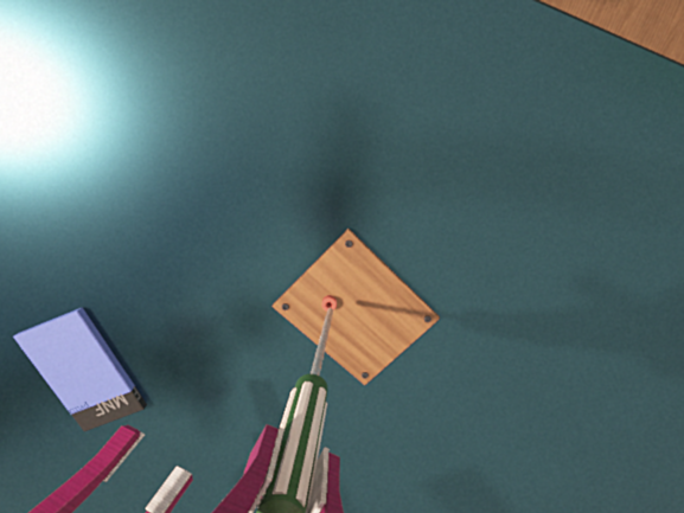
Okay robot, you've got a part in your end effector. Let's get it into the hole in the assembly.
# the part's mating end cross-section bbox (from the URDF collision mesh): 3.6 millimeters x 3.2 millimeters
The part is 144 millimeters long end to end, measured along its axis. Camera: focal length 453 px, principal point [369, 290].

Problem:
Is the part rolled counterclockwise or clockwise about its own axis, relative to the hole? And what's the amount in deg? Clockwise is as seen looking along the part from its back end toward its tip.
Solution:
Unclear from this view: probably between 19 deg clockwise and 29 deg counterclockwise. I'd look again from closer, or from another side.
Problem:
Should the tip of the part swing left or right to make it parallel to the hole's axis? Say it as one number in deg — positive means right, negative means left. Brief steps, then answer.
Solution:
Tip at [330, 310]
50 mm back along its center line: [320, 353]
If it were straight, that would be at [326, 352]
The difference has a component of 6.1 px left
At about 2.22 px/mm, that's 6.1 / 2.22 = 2.7 mm
Its back end leans asin(2.7 / 50) = 3° that way, so its tip points right
=> -3
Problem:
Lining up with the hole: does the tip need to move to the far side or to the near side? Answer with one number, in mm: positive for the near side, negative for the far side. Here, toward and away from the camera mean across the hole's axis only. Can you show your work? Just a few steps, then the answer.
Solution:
Tip at [330, 310], hole at [329, 305]
Gap along the axis ≈ 13.1 mm
Pushed straight in, it lands at [331, 301]
Its miss has a component of 3.5 px to the near side
Scale that way ≈ 1.59 px/mm
Offset = 3.5 / 1.59 = 2.2 mm
=> -2.2
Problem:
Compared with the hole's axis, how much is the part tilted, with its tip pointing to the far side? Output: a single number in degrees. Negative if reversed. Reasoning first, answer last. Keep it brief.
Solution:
If it were straight, the part would be seen about 22° from end-on
It's seen about 24° from end-on
Its back end leans 24 - 22 = 2° to the far side, so its tip points to the near side
=> -2
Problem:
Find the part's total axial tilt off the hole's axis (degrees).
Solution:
3 deg
